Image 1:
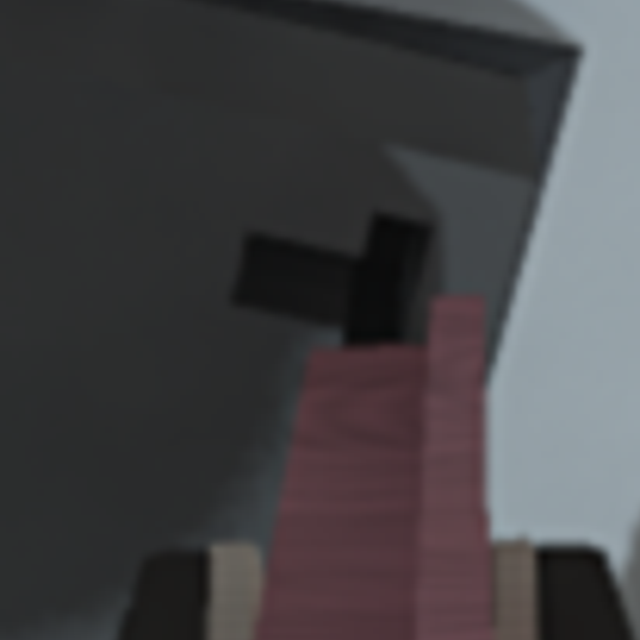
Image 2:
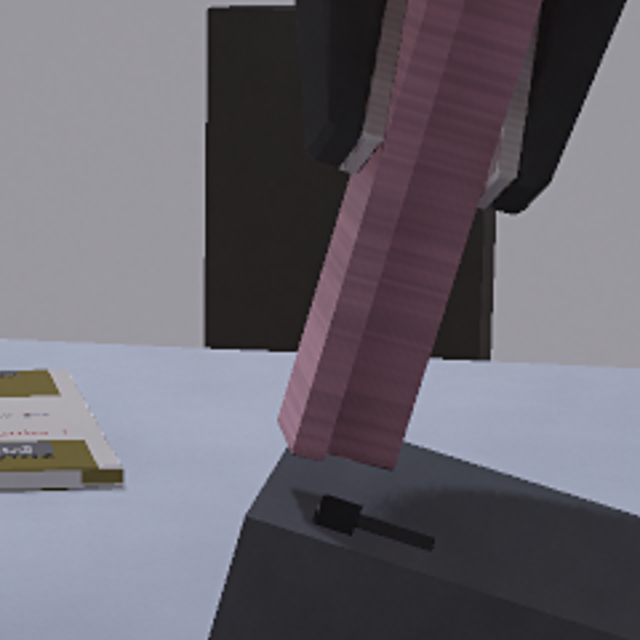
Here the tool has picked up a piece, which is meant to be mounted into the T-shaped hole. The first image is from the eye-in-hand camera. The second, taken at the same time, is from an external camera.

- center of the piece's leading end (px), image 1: (399, 377)
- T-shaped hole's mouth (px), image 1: (325, 287)
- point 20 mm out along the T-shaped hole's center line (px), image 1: (303, 396)
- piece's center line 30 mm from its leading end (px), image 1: (382, 583)
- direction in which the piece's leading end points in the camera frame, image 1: [-0.03, -0.44, 0.90]
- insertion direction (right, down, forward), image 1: [-0.03, -0.44, 0.90]
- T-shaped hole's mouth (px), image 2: (375, 526)
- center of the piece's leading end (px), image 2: (336, 452)
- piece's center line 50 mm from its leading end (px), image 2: (469, 19)
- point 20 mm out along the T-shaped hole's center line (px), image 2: (428, 358)
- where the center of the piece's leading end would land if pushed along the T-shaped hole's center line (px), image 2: (321, 501)
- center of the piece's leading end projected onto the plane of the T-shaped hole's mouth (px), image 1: (401, 346)
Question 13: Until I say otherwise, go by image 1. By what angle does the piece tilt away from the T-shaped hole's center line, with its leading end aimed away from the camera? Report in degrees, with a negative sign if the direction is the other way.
0.0
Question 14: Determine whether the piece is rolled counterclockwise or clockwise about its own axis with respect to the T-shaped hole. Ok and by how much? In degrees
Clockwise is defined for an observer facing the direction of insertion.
counterclockwise, 15.5°
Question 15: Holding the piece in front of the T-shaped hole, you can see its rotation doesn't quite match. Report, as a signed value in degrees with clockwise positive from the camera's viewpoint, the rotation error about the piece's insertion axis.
-15.5 degrees
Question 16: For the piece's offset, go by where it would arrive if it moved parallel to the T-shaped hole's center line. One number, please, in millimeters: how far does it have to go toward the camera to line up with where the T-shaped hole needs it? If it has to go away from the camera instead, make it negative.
+3.8 mm
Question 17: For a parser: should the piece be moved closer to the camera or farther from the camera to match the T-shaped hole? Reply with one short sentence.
It should be moved closer to the camera.
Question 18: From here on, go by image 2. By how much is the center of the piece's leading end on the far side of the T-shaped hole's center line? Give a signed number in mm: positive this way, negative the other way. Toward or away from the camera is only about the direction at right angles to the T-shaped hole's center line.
3.4
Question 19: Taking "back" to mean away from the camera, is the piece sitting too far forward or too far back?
too far back
